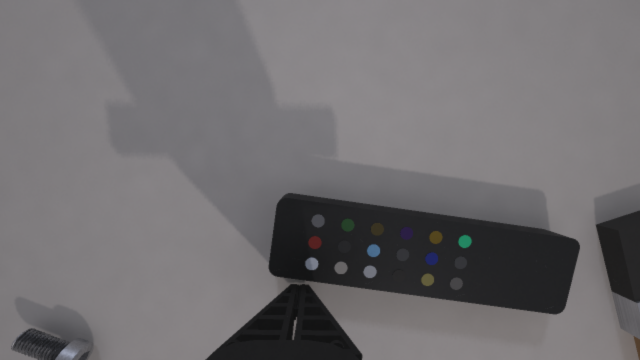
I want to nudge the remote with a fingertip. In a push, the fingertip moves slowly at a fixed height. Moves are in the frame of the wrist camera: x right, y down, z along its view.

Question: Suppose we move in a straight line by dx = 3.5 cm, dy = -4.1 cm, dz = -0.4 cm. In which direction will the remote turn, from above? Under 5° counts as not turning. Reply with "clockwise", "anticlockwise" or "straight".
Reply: clockwise

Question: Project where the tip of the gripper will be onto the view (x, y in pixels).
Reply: (358, 222)
